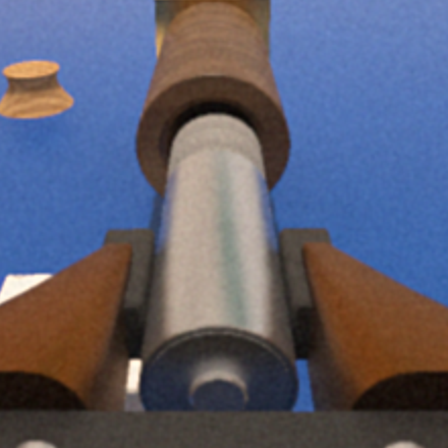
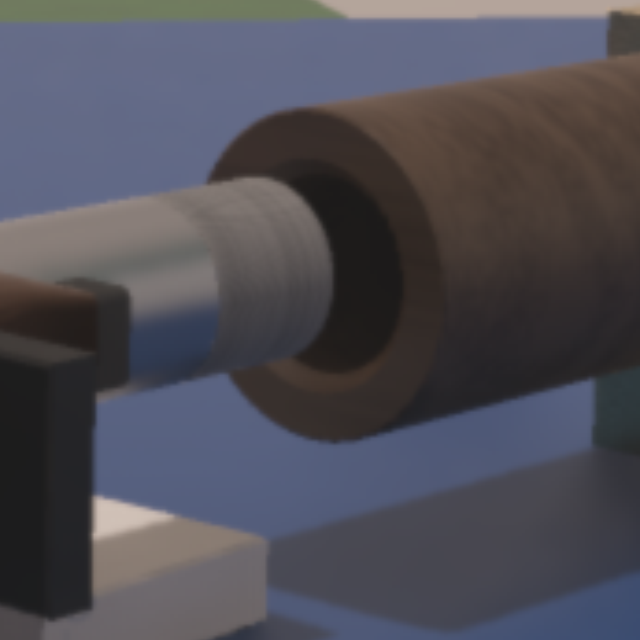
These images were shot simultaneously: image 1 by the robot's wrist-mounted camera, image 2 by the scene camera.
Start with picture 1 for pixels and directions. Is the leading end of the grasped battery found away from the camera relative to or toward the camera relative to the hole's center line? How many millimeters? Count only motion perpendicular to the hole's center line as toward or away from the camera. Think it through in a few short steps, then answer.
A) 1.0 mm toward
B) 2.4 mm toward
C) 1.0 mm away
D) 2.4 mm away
Picture 1: tip at [216, 155], hole at [212, 147]
Picture 2: tip at [265, 268], hole at [314, 276]
Let g be the gap along the axis, d the offset away from picture 1's camera, and s the offset to the right in picture 1
s ≈ 0.8 mm
In picture 1 it looks 1.8 mm out along the axis: 0.42 g + 0.91 d - 0.01 s = 1.8
In picture 2 it looks 5.2 mm out along the axis: 0.67 g + 0.23 d - 0.71 s = 5.2
Solving: g = 9.4 mm, d = -2.4 mm
Final answer: B

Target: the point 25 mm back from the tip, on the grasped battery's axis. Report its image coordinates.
[216, 210]

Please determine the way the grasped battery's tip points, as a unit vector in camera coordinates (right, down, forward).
[0.02, -0.37, 0.93]

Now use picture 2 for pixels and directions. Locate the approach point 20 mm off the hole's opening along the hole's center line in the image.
[196, 300]

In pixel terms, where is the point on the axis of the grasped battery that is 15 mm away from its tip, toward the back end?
[175, 286]

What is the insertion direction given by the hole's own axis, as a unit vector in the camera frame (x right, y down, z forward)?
[0.67, -0.09, 0.74]

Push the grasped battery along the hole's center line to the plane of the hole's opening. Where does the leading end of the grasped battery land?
[319, 257]

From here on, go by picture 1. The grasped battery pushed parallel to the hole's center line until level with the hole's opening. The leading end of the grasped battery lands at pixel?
[215, 139]
